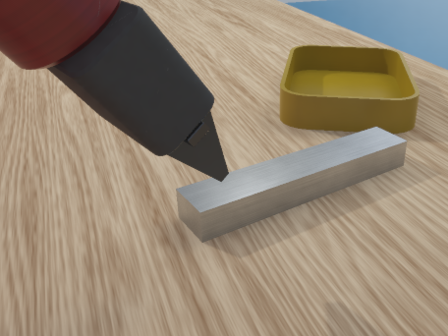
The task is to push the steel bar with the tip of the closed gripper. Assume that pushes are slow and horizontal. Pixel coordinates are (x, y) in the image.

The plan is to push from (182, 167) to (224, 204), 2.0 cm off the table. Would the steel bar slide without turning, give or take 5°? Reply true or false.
false
